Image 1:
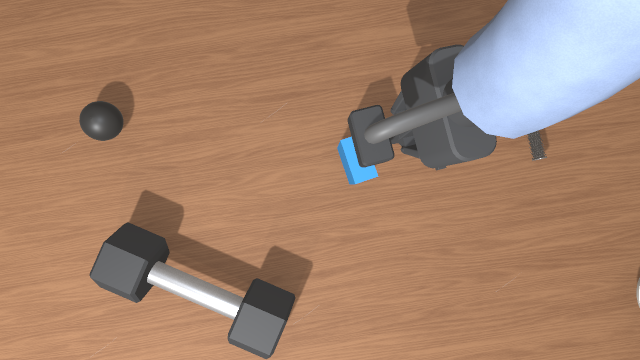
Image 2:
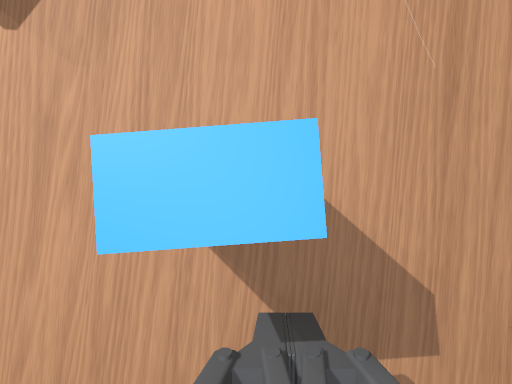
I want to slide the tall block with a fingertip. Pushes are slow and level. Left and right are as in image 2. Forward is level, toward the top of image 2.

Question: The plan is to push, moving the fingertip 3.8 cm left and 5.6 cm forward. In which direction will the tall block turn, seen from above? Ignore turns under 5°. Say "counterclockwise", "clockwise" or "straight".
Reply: clockwise

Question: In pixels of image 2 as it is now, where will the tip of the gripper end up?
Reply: (192, 197)

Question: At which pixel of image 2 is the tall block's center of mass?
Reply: (227, 192)

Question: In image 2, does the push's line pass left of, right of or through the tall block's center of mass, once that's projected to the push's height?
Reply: Left of it
